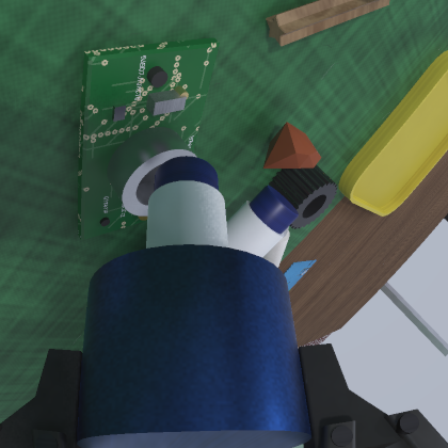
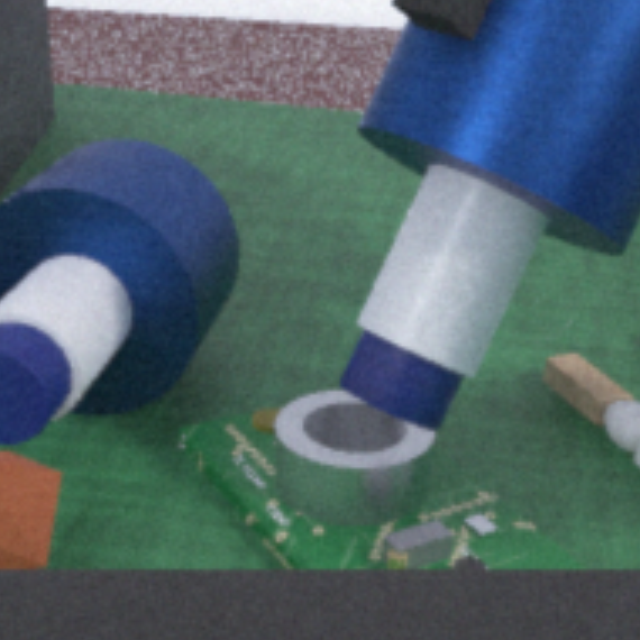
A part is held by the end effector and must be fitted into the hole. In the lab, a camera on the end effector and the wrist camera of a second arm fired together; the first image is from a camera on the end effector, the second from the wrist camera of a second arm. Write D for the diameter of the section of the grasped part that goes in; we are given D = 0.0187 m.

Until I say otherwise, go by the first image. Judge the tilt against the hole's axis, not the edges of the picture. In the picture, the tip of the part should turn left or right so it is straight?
left
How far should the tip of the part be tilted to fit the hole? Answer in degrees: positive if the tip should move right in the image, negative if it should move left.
-28°
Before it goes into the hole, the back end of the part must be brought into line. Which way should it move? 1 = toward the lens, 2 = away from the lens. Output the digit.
2
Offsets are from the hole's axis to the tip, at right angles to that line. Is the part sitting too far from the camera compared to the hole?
No
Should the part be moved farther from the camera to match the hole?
Yes
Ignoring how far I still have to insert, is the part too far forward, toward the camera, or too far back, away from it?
It's too far forward.
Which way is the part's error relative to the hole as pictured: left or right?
Right
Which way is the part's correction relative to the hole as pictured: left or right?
Left
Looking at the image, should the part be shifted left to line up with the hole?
Yes
